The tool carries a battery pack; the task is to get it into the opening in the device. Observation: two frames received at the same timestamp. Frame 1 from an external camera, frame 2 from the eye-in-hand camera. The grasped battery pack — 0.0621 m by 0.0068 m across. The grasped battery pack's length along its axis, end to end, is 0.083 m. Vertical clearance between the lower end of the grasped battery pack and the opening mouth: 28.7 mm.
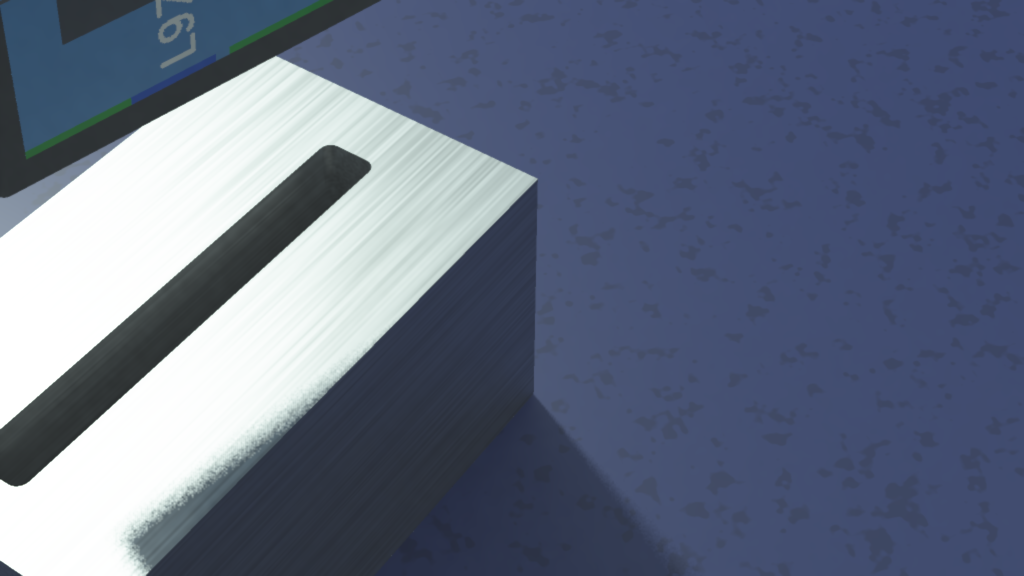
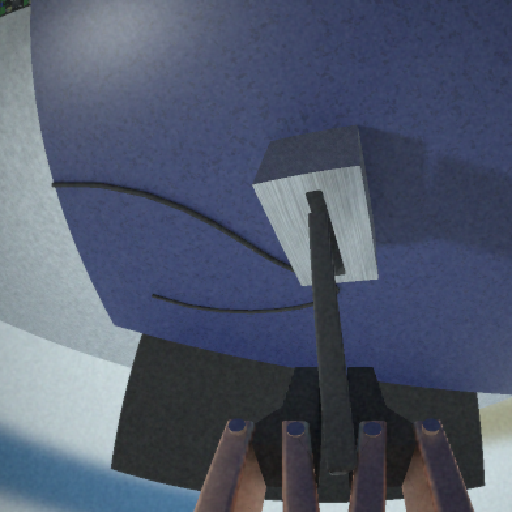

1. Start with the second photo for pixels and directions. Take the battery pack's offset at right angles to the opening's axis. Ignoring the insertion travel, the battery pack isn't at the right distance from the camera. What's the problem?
It's too close to the camera.
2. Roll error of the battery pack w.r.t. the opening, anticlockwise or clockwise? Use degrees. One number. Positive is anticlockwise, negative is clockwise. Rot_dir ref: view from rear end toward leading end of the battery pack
-12
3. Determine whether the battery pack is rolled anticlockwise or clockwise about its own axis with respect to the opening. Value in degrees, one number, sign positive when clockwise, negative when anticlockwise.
12
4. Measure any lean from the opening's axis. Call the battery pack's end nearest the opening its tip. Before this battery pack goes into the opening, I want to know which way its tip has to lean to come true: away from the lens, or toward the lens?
Toward the lens
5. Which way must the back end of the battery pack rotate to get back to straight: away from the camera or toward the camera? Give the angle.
Away from the camera, 2°
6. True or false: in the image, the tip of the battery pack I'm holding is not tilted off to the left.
False
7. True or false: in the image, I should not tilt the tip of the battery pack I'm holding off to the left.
True
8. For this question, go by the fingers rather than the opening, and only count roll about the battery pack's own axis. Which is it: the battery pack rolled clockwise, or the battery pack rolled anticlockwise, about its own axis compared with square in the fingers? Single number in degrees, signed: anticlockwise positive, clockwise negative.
0
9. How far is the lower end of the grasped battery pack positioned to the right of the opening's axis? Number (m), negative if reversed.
-0.0030
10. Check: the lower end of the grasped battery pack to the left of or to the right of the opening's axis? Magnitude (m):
0.0030 m left
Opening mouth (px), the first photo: (188, 299)
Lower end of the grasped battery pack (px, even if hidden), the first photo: (228, 60)
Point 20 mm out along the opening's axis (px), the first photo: (163, 177)
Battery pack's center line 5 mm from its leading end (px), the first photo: (227, 27)
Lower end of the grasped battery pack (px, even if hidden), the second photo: (320, 266)
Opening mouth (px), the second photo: (328, 238)
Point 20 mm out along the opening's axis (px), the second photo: (326, 268)
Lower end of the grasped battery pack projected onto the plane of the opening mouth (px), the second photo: (323, 221)
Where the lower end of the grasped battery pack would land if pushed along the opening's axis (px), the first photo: (256, 241)
